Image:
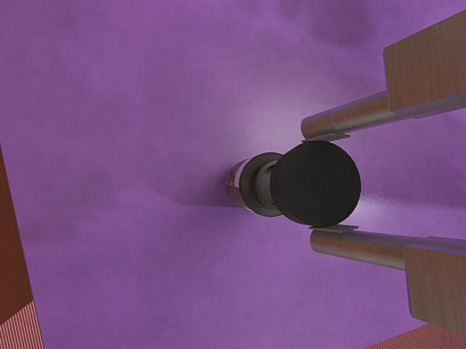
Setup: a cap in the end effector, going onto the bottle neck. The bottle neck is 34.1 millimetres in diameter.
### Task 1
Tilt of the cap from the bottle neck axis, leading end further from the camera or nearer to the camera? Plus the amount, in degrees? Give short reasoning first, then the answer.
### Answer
If it were straight, the cap would be seen about 27° from end-on
It's seen about 25° from end-on
Its rear end leans 27 - 25 = 2° nearer to the camera, so its leading end points further from the camera
Answer: 2 degrees further
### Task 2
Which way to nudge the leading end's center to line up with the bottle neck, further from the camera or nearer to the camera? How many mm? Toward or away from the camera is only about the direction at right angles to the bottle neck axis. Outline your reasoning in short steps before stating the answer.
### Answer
Leading end at [307, 185], bottle neck at [280, 184]
Gap along the axis ≈ 39.7 mm
Pushed straight on, it lands at [278, 184]
Its miss has a component of 2.1 px nearer to the camera
Scale that way ≈ 1.44 px/mm
Offset = 2.1 / 1.44 = 1.5 mm
Answer: 1.5 mm further
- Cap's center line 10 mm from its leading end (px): [316, 183]
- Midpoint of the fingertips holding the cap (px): [314, 183]
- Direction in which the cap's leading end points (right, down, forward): [-0.14, 0.14, 0.98]
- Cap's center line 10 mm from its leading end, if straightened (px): [317, 185]
